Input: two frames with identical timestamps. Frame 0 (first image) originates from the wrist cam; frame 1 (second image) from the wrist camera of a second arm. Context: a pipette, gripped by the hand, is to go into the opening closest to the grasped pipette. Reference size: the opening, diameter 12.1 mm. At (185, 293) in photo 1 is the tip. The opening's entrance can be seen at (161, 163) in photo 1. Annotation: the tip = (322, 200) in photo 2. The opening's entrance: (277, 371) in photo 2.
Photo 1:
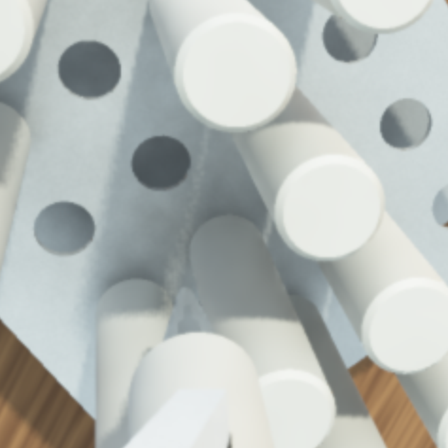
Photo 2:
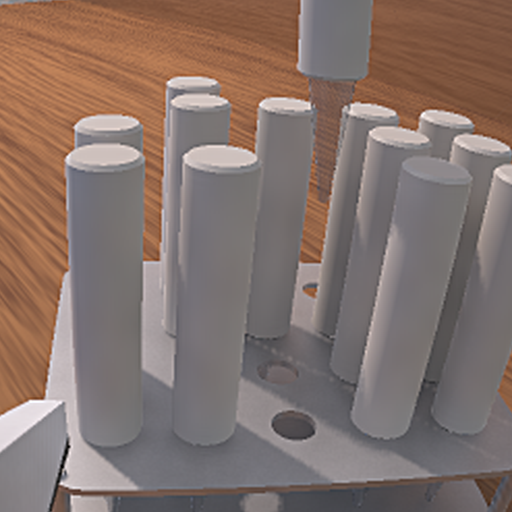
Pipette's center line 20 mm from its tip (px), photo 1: (190, 347)
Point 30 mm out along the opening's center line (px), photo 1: (171, 210)
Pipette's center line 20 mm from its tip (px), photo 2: (328, 124)
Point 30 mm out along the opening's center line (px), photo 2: (290, 280)
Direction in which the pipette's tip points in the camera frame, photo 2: [0.00, 0.83, 0.56]
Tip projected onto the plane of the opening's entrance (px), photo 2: (296, 377)
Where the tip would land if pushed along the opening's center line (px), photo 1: (164, 189)
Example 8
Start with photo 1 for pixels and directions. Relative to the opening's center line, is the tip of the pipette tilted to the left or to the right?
Right
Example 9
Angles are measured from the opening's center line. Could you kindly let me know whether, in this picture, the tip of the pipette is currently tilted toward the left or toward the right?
The tip is tilted toward the right.
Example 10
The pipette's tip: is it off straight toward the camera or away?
Away, by 2°.
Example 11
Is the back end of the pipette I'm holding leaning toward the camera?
Yes.
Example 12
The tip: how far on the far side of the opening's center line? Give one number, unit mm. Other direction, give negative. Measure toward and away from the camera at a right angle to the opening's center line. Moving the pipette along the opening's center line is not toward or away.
5.7
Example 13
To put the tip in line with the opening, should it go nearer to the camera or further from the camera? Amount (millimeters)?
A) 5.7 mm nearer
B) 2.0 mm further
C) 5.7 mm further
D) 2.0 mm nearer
A
